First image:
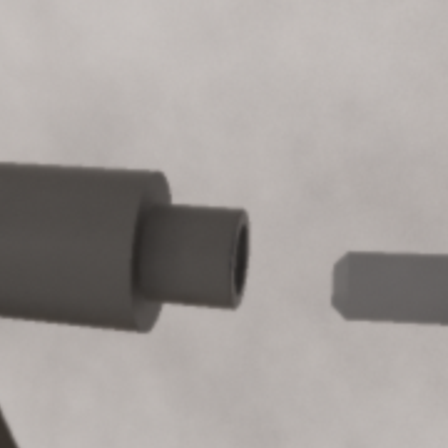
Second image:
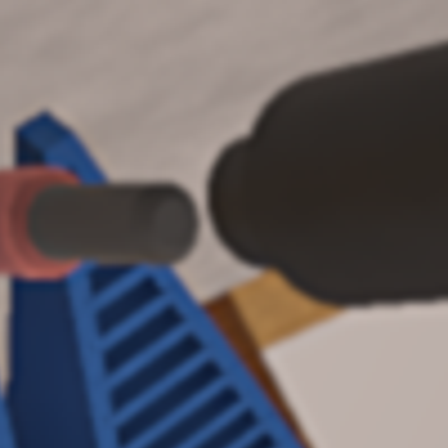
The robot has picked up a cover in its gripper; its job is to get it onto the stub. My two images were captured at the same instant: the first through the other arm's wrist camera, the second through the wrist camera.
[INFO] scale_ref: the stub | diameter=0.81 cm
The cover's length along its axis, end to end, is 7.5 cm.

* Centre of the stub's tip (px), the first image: (332, 284)
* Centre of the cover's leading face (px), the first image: (241, 259)
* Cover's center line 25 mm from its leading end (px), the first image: (45, 243)
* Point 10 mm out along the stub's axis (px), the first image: (244, 281)
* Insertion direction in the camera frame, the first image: [0.96, 0.05, -0.26]
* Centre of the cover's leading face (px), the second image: (261, 201)
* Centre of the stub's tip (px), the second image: (175, 223)
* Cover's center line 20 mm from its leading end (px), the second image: (416, 177)
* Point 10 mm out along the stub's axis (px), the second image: (241, 224)
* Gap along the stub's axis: 11 mm
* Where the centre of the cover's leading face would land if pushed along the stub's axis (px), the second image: (190, 202)
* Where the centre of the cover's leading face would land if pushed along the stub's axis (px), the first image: (333, 263)
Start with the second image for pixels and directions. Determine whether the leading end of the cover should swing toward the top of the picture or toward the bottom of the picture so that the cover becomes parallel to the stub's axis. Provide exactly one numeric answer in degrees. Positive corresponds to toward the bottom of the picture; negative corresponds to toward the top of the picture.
-5.3
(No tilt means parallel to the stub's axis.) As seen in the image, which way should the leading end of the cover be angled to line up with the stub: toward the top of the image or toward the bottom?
top
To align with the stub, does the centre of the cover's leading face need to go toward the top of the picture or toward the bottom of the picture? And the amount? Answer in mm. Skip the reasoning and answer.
Down, 2 mm
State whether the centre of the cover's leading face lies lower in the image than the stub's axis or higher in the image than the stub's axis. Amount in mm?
Higher, 2 mm
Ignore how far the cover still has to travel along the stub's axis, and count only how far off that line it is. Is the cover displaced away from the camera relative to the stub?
Yes
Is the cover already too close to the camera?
No
